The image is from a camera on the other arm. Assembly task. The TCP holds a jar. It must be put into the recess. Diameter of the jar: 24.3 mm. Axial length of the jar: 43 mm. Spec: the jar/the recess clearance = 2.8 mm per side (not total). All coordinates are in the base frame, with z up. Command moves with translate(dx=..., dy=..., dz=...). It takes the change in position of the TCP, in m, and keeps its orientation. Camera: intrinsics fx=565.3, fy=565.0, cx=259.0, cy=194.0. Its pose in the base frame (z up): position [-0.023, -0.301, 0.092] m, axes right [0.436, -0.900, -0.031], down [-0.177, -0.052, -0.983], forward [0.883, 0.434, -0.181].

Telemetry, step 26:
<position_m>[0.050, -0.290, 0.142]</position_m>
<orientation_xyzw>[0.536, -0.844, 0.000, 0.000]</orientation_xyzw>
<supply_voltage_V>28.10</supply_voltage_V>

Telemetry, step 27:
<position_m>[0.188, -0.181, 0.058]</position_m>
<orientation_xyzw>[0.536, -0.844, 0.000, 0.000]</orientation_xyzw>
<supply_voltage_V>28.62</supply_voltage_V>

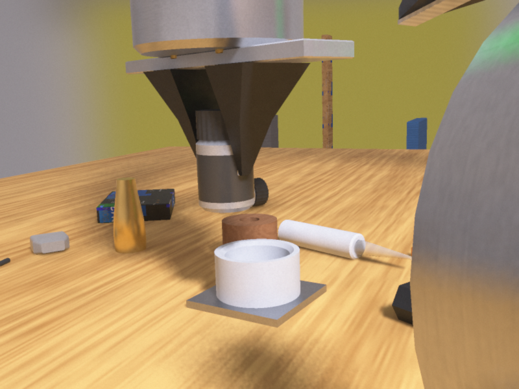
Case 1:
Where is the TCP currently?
[0.188, -0.181, 0.058]
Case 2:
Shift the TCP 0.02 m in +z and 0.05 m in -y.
translate(dx=0.000, dy=-0.050, dz=0.020)
